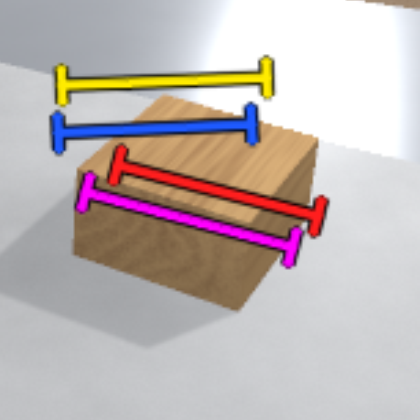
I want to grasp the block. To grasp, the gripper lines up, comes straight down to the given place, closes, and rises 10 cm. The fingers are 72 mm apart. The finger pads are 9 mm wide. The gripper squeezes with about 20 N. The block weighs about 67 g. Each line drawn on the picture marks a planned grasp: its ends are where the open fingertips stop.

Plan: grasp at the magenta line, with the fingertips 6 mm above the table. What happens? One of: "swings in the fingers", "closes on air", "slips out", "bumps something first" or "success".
success
